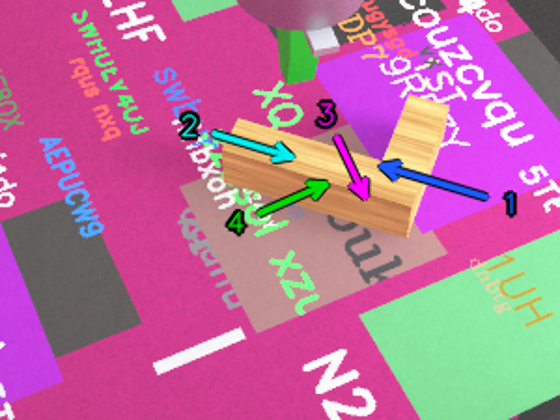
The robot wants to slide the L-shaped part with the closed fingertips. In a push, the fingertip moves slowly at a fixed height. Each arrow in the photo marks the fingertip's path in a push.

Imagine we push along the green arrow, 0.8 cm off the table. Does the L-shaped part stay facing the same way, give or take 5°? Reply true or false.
false
